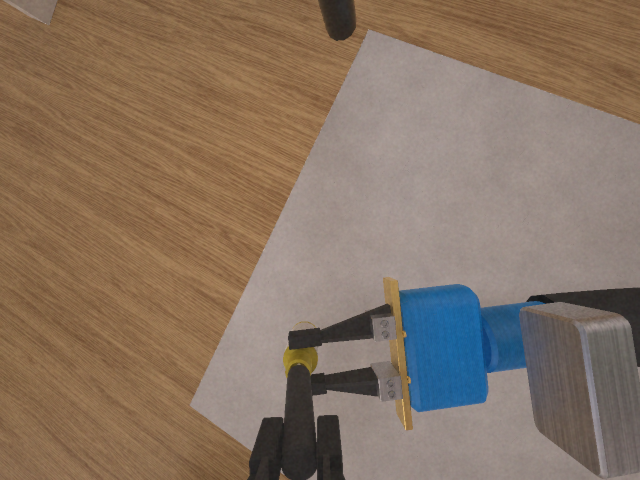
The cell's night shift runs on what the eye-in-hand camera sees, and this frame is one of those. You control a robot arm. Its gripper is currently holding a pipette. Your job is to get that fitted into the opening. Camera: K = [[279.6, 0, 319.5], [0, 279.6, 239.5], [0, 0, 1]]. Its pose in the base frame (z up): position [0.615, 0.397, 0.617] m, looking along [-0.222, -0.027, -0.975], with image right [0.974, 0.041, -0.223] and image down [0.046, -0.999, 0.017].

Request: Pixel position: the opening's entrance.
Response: [298, 372]
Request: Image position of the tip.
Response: [298, 364]
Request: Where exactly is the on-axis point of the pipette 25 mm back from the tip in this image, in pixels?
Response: [298, 383]
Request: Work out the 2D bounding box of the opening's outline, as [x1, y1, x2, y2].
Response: [288, 362, 308, 382]
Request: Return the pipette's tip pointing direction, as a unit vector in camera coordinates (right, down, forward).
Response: [-0.08, 0.00, 1.00]
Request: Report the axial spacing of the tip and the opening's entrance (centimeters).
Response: 0.2
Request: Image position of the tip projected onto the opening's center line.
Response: [297, 373]
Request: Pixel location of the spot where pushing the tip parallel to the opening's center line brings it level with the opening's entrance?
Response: [299, 363]
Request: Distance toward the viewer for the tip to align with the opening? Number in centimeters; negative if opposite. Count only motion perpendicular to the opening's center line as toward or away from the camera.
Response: -0.6
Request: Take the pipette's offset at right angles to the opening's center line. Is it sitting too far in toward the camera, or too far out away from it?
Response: Too far in toward the camera
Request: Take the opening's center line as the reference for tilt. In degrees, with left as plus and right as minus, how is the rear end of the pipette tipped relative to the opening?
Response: -4.7°
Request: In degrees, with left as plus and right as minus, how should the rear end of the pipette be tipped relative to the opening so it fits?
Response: +4.7°
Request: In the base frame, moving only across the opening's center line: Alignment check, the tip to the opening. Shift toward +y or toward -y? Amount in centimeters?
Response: 0.6 cm -y
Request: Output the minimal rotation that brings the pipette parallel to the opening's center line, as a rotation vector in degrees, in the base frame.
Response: [0, -5, 0]
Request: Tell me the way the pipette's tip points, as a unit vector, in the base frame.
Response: [-0.30, -0.03, -0.95]
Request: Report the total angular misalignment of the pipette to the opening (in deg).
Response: 4.8
